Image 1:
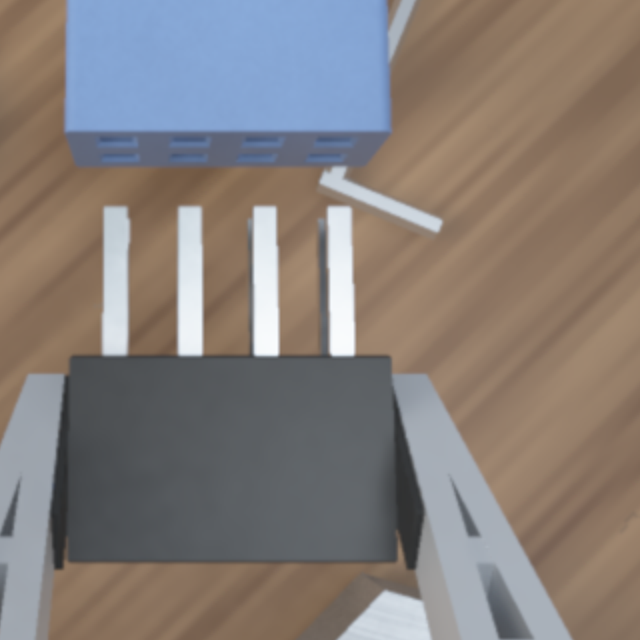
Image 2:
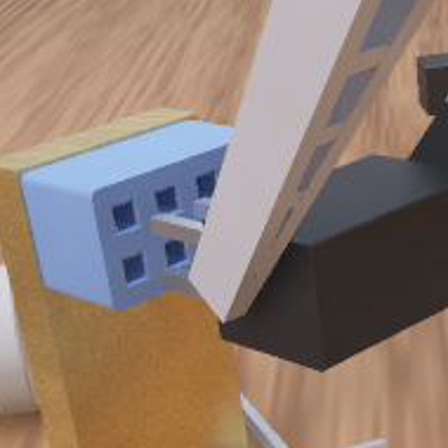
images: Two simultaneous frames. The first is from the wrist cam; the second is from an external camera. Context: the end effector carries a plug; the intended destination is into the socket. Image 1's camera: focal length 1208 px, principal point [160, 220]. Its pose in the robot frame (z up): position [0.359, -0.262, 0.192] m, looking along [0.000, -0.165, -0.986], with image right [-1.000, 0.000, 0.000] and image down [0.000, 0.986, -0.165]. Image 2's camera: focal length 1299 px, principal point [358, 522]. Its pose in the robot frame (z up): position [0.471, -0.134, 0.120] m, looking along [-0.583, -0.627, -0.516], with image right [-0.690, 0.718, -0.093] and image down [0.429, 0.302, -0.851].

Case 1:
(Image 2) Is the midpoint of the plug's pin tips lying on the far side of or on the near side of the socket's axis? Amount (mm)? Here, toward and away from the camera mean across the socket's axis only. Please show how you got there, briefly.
Image 2: leading end at [224, 225], socket at [193, 219]
Image 1: leading end at [224, 215], socket at [224, 150]
Let g be the gap along the axis, d the offset away from image 2's camera, and s the offset downward in image 2
s ≈ -0.2 mm
In image 2 it looks 4.7 mm out along the axis: 0.65 g + 0.76 d = 4.7
In image 1 it looks 7.2 mm out along the axis: 0.98 g + 0.11 d + 0.19 s = 7.2
Solving: g = 7.4 mm, d = -0.1 mm
Answer: 0.1 mm to the near side
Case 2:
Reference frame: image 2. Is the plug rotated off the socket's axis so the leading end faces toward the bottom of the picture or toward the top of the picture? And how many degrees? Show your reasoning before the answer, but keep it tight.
Leading end at [224, 225]
30 mm back along its center line: [368, 260]
If it were straight, that would be at [368, 260]
The difference has a component of 0.0 px toward the top of the picture
At about 7.49 px/mm, that's 0.0 / 7.49 = 0.0 mm
Its rear end leans asin(0.0 / 30) = 0° that way
Answer: 0°
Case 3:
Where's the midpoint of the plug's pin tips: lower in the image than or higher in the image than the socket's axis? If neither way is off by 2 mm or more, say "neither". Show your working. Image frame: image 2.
Leading end at [224, 225], socket at [193, 219]
Gap along the axis ≈ 7.5 mm
Pushed straight in, it lands at [192, 218]
Its miss has a component of 1.6 px toward the top of the picture
Scale that way ≈ 6.61 px/mm
Offset = 1.6 / 6.61 = 0.2 mm
Answer: neither
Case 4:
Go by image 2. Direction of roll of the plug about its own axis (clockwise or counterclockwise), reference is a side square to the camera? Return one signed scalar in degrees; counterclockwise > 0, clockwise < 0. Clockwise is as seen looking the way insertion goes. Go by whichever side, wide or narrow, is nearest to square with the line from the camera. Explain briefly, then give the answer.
Across its leading end, its midline runs from [219, 191] to [229, 258]
Square to the camera, that would run from [231, 191] to [217, 260]
So it's rolled about 27° counterclockwise
Answer: 27
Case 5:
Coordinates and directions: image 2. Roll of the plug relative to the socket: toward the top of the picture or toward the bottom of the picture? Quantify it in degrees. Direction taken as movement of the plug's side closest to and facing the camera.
0°
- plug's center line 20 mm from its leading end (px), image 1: [226, 396]
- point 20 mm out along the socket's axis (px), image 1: [225, 327]
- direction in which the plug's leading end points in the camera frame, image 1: [0.00, -0.99, 0.16]
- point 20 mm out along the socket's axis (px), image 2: [281, 241]
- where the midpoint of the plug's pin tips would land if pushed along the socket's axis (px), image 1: [224, 149]
